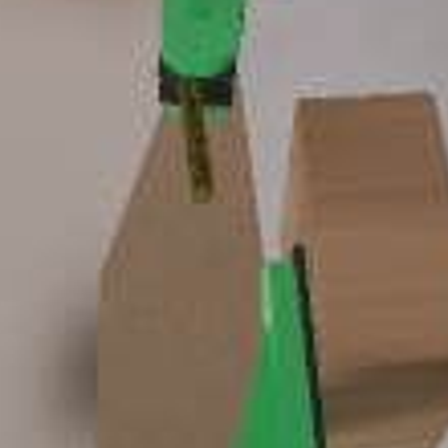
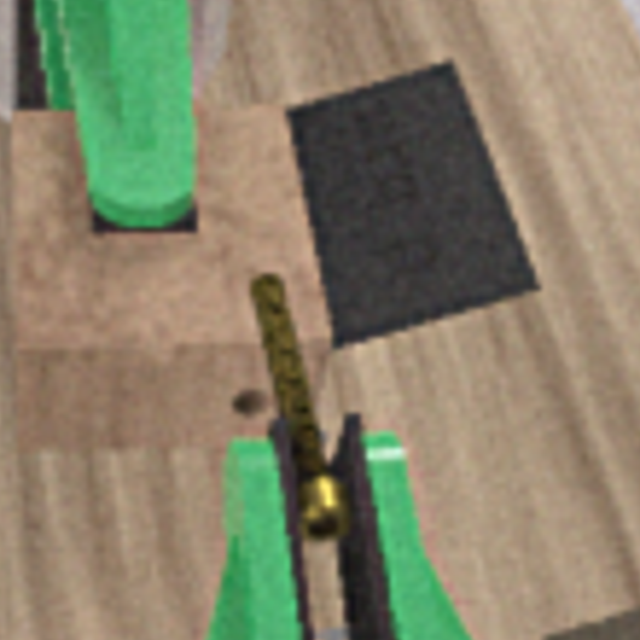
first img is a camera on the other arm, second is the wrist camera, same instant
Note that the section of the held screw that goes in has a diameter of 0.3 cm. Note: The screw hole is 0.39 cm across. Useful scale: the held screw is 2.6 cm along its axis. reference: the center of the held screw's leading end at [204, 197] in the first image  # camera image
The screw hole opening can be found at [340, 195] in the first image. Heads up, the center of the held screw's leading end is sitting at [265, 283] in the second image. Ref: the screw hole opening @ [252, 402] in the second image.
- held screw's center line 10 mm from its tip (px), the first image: [195, 135]
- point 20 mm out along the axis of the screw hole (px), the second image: [277, 585]
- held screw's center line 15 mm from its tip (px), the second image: [297, 416]
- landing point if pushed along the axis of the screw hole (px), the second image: [265, 281]
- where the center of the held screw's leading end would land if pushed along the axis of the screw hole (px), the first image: [204, 199]

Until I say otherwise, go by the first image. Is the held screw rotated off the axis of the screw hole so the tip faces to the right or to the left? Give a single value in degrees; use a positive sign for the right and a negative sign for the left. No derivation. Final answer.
3.8

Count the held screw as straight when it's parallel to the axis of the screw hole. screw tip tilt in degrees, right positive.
3.8

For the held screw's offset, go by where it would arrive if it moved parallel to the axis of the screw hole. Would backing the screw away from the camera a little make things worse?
No

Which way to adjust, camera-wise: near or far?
Far.

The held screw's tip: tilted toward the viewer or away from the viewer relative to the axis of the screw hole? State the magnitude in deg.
1.8° toward

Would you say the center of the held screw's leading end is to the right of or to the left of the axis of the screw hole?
left

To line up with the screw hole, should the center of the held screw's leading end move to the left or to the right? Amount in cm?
1.69 cm right

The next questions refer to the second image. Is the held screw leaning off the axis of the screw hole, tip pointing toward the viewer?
no

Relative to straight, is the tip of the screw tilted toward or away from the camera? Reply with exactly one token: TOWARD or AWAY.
AWAY

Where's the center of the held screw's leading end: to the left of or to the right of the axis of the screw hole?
right

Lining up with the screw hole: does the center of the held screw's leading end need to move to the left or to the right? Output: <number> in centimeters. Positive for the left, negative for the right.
0.29

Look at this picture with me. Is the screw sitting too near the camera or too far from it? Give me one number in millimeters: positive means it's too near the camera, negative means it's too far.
+16.8 mm

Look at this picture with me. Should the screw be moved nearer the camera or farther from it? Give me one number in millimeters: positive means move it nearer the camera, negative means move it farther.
-16.8 mm
